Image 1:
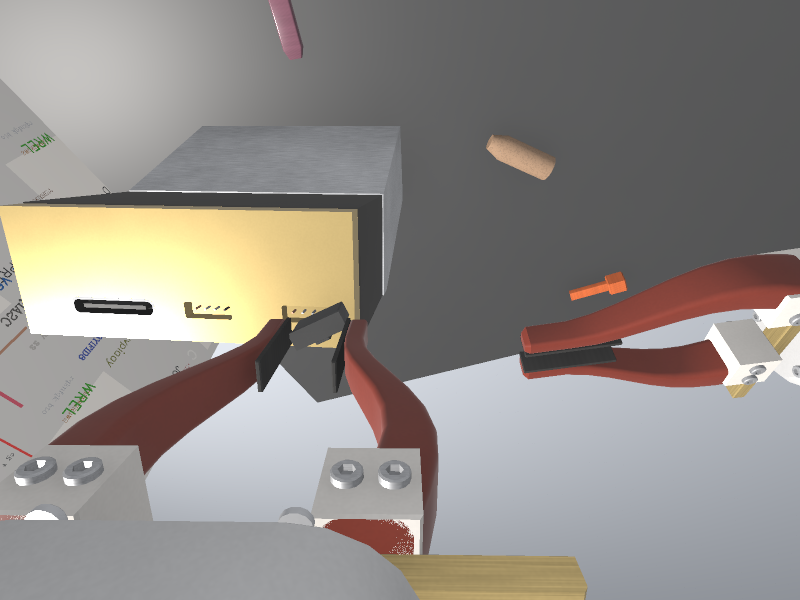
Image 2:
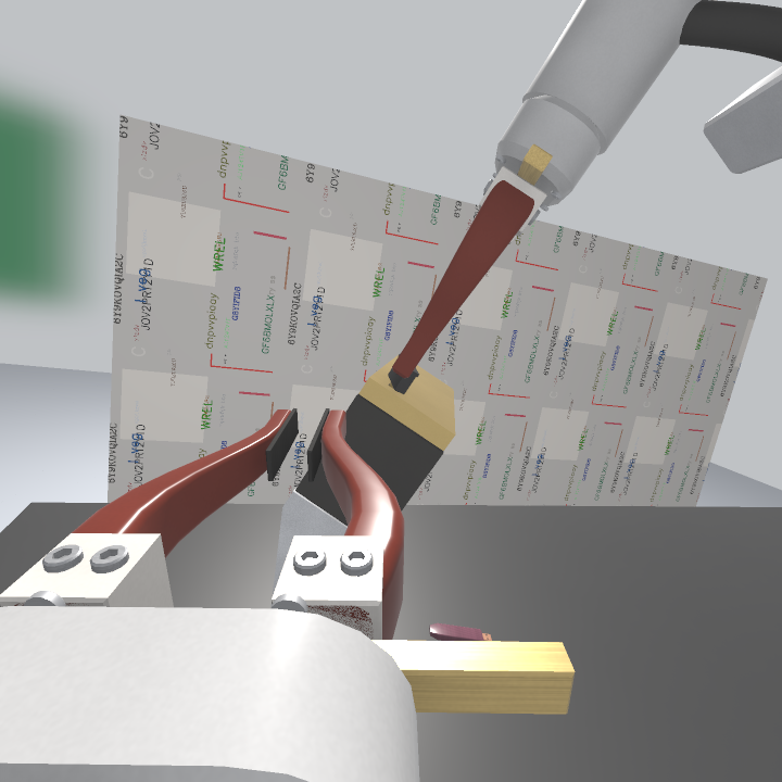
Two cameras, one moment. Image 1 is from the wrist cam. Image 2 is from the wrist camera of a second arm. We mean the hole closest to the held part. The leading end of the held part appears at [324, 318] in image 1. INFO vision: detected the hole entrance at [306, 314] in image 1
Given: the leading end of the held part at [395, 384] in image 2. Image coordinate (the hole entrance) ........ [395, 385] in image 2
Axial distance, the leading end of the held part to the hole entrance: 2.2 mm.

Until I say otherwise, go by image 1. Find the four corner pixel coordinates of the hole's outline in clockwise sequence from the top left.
[281, 305], [330, 307], [331, 323], [282, 321]
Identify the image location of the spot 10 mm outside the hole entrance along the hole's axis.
[298, 323]
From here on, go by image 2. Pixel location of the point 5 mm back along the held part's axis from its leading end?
[400, 377]
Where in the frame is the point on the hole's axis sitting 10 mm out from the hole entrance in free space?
[405, 371]
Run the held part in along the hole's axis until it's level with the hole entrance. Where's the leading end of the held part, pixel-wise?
[393, 387]
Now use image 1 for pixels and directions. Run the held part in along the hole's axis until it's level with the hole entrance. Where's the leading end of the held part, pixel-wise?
[325, 316]
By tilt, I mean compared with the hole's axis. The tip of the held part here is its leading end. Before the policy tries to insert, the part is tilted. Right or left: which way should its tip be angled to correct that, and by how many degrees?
Right, 5.2 degrees
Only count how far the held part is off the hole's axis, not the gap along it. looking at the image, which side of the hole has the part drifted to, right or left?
right
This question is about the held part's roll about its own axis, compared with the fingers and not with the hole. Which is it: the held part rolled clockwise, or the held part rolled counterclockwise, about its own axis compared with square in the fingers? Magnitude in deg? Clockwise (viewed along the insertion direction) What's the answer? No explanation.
Counterclockwise, 25.7°
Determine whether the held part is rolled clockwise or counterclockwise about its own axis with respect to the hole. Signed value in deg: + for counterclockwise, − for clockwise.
25.7
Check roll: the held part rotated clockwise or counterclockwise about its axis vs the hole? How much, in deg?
Counterclockwise, 25.7°
